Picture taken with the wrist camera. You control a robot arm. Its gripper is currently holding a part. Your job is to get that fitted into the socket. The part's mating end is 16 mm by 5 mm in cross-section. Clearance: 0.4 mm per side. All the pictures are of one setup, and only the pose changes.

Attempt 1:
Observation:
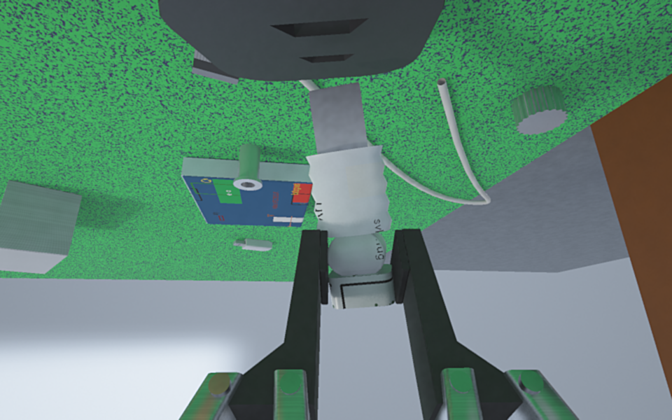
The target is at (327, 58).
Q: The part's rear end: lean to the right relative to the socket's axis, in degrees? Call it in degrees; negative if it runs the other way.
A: 5

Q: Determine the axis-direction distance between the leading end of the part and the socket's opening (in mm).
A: 10 mm

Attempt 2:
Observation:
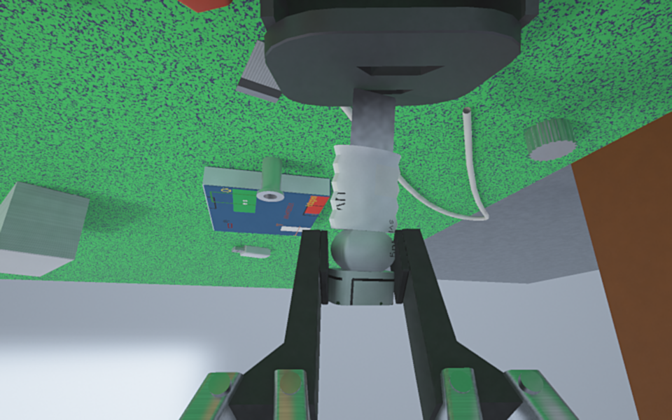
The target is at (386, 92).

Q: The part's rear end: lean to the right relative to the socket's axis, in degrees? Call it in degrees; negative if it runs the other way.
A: -3

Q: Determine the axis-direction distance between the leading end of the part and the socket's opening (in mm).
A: 1 mm

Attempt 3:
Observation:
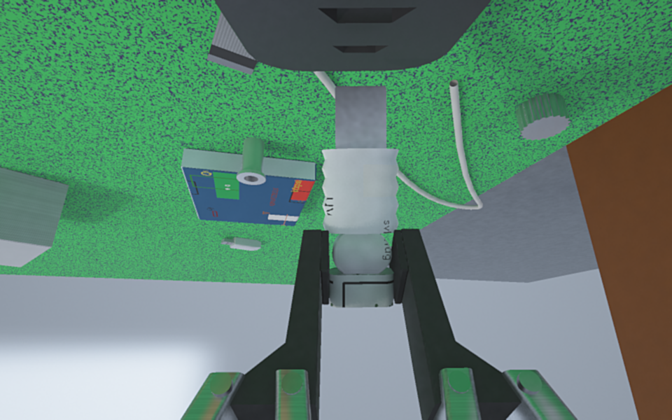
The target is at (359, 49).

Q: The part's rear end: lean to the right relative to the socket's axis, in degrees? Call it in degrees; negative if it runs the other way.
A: 0

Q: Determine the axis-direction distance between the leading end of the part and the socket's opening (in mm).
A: 12 mm

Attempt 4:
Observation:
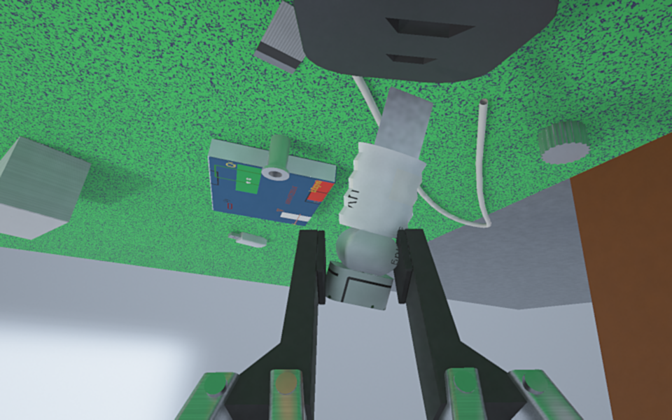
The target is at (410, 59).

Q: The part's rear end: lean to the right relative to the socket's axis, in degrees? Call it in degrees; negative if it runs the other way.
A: -9

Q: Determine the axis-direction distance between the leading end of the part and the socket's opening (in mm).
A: 13 mm

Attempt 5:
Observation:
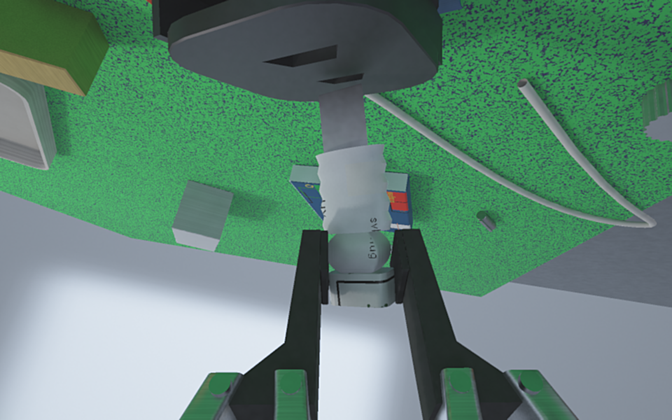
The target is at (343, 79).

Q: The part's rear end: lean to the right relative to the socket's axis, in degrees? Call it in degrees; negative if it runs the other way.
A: 5

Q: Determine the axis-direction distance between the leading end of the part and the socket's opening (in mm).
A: 4 mm

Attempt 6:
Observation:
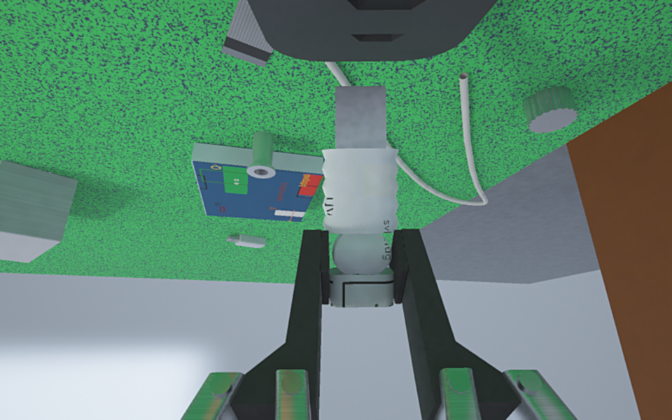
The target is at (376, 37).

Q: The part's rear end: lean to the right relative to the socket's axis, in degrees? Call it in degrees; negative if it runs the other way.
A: 0

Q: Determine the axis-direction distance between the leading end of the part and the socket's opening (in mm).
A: 17 mm

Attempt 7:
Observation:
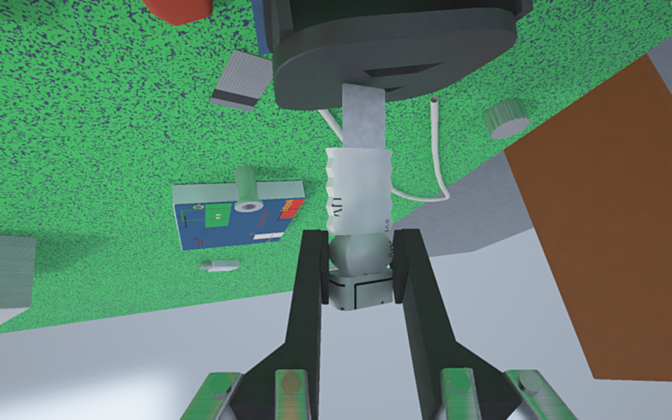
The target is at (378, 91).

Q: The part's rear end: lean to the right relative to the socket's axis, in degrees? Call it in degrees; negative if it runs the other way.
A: -7

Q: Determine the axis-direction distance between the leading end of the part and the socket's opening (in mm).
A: 1 mm

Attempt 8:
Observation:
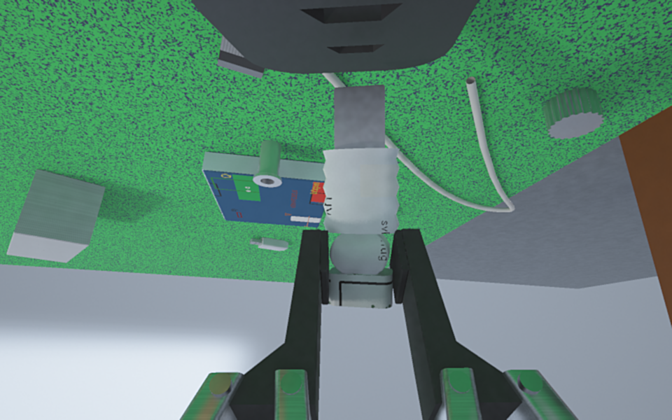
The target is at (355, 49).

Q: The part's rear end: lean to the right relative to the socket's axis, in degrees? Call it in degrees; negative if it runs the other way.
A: 0

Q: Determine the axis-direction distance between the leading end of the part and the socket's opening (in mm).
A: 10 mm
